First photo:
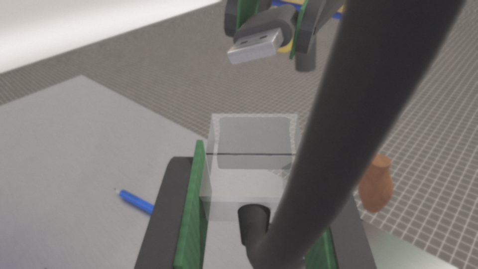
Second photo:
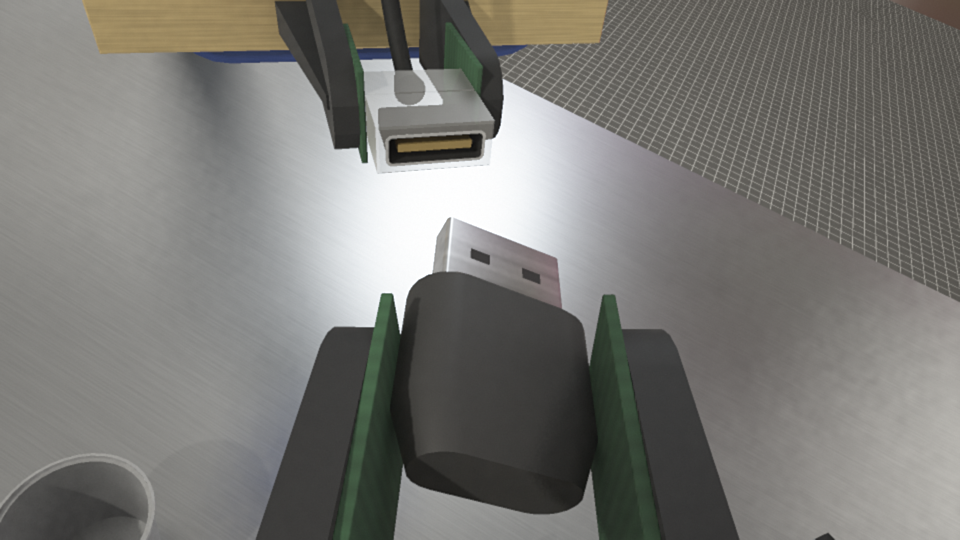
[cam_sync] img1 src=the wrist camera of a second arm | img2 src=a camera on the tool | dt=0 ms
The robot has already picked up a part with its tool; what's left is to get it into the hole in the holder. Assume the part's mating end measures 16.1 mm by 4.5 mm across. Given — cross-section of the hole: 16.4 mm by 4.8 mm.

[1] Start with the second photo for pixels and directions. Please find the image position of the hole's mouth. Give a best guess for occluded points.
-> [436, 148]
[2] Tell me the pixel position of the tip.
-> [497, 247]
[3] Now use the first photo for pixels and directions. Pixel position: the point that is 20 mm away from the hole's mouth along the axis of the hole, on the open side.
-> [254, 78]
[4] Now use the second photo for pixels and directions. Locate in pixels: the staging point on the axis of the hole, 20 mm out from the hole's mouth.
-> [466, 214]
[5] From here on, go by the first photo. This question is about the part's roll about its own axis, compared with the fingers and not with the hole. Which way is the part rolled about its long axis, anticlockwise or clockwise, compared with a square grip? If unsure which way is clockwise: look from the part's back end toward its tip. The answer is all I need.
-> clockwise
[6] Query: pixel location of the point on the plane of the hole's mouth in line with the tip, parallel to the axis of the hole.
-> [249, 119]
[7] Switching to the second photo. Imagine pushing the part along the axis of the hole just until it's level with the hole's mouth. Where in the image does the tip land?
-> [443, 137]
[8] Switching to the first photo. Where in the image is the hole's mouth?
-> [254, 125]
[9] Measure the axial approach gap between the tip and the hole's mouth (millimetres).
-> 31.0 mm
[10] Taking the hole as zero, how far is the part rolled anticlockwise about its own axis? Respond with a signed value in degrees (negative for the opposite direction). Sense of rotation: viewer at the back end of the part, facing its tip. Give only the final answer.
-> -21
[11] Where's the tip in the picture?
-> [250, 53]
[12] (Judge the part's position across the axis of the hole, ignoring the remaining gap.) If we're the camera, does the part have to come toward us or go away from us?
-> away from us
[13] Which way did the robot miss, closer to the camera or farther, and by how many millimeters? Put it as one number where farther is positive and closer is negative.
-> -2.0 mm
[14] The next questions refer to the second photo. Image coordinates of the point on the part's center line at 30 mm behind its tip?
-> [496, 459]
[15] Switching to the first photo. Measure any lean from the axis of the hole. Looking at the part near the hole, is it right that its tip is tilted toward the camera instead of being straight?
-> Yes
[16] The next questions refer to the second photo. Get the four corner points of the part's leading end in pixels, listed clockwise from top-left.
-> [449, 213], [559, 257], [541, 278], [434, 237]
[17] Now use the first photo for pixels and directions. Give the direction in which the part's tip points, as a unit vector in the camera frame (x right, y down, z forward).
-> [-0.33, 0.63, -0.71]
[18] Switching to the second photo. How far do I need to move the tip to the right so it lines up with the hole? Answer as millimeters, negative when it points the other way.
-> -2.0
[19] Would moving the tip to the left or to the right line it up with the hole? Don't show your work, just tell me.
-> left
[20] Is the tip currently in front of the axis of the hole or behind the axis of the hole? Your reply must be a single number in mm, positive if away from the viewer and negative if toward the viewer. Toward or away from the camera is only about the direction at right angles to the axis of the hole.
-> -1.3
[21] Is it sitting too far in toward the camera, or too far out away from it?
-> Too far in toward the camera
